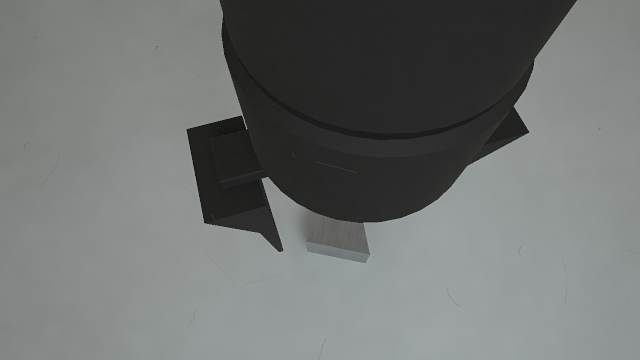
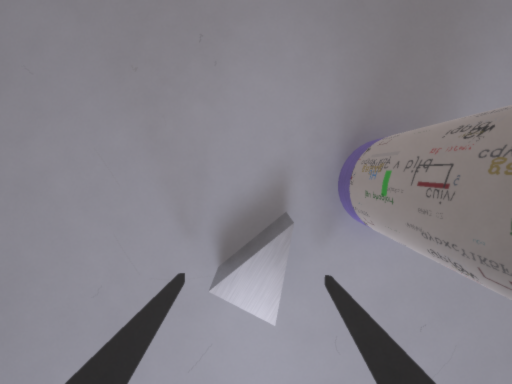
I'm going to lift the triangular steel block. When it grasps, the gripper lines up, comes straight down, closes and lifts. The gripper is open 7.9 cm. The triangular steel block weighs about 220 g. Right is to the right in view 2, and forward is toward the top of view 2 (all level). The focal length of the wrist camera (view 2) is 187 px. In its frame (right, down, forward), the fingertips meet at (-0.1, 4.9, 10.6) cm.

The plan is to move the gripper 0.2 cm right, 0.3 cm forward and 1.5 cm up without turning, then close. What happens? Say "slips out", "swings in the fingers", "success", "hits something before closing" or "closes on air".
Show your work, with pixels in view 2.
Open fingertips: (177, 289) and (341, 292)
Their height above the table: 3.3 cm
Way in: clear.
Between the pads: nothing. They close 0.8 cm short of it.
Answer: closes on air

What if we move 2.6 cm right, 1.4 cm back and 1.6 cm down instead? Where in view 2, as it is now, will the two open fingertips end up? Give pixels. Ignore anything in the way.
(235, 284) and (354, 286)
